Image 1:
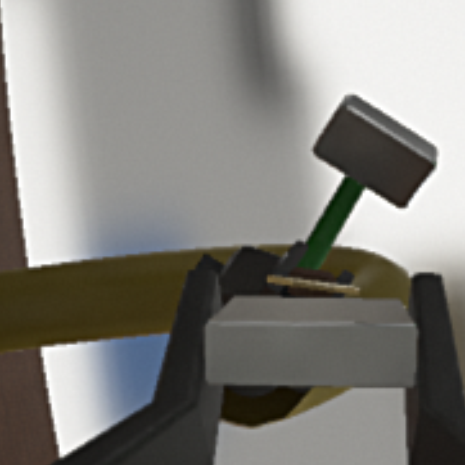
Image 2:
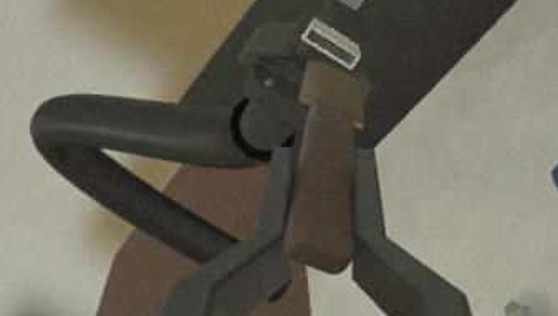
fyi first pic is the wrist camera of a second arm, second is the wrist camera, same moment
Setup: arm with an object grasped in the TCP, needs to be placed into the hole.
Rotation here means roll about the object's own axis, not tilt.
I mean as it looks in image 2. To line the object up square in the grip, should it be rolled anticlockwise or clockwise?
Anticlockwise
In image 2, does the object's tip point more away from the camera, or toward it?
Away
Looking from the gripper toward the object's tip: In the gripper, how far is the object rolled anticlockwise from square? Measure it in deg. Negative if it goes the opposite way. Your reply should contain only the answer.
-25.0
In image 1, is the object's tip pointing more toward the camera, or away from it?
Toward
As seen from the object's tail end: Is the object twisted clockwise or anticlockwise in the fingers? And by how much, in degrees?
Clockwise, 25.0 degrees
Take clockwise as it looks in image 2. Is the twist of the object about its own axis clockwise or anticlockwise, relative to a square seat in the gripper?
Clockwise
